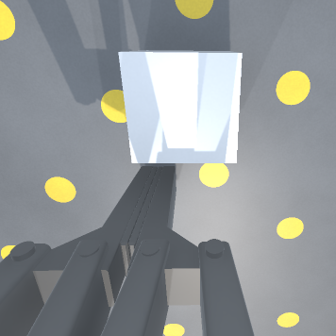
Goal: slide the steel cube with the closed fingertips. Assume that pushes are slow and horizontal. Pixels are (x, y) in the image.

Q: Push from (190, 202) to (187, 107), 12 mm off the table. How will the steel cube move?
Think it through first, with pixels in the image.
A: In the image, it goes mostly up.
The center of mass is at (186, 100).
The push's line passes through the center of mass.
Pushing up, through the center of mass, slides it with almost no turn.
Answer: It slides along with almost no turn.
